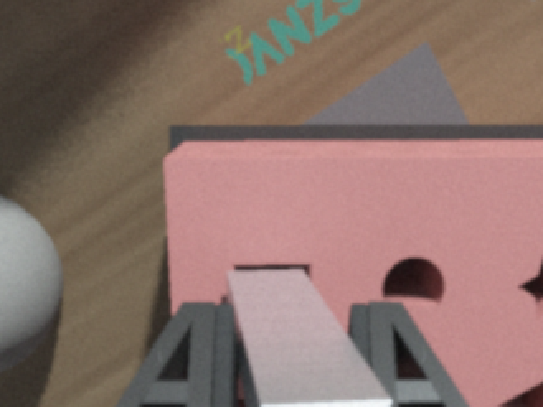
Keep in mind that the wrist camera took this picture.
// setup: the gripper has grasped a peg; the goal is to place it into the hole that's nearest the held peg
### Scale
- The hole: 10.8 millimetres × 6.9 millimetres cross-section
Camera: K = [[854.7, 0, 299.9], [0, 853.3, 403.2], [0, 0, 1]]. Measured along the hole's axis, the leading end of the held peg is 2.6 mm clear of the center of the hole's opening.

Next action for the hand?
Tilt the peg's rear end 4.1 degrees left, pivoting on its tip. Move the peg 1.1 mm right. Then slide it straight in.
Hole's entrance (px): (272,290)
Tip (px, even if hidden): (264,293)
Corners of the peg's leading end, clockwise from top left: (230,274), (297,272), (297,311), (231,313)
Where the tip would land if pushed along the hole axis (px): (264,289)
